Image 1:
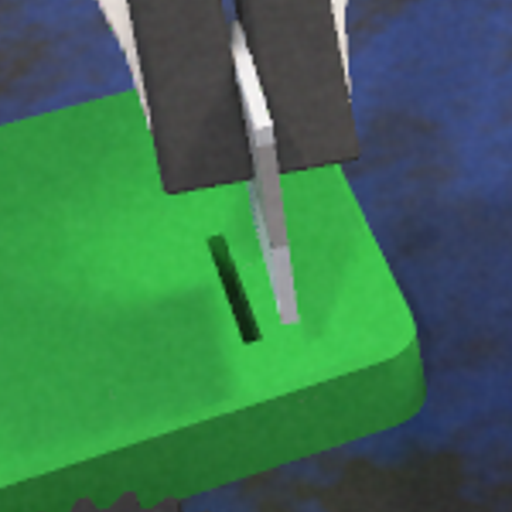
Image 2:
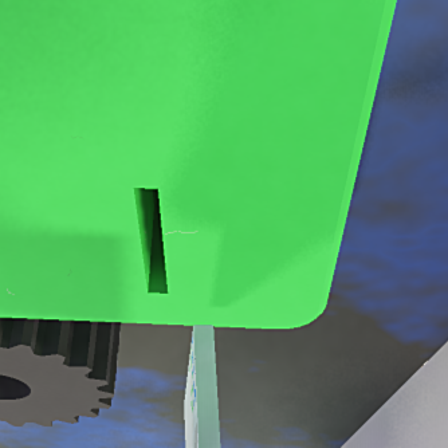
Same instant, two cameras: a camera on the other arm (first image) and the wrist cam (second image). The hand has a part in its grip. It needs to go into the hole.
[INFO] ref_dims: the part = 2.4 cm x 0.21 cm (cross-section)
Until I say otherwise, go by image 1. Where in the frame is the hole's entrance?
[233, 286]
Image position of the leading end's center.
[274, 266]
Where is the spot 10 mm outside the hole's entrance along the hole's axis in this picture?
[218, 234]
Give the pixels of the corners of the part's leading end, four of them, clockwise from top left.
[251, 214], [266, 211], [298, 322], [282, 326]
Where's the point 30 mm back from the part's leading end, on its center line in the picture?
[248, 84]
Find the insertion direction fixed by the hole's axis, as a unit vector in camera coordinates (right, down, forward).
[0.04, 0.77, 0.64]
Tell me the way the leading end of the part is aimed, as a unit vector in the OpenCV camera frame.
[-0.03, 0.78, 0.62]
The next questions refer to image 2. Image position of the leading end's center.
[197, 367]
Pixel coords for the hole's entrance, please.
[152, 245]
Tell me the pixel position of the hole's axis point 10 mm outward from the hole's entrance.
[146, 327]
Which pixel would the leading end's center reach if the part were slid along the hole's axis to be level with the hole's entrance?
[199, 287]
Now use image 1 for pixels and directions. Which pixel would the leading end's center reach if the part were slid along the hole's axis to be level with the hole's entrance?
[287, 320]
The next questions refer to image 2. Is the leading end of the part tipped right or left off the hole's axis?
left
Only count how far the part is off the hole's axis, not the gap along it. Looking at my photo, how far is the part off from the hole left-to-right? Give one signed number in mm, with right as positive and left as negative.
+5.9 mm
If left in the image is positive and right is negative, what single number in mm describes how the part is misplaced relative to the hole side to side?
-5.9 mm
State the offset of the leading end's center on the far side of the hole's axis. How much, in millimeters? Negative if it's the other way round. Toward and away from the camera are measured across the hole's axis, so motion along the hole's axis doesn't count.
9.8
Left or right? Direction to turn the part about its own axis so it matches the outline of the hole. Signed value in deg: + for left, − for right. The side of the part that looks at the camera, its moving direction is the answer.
3.9
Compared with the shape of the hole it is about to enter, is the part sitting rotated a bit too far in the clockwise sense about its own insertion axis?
Yes
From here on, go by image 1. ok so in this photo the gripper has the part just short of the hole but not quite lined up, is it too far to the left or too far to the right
too far to the right
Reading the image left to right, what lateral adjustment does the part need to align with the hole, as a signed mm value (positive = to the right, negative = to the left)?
-6.1 mm
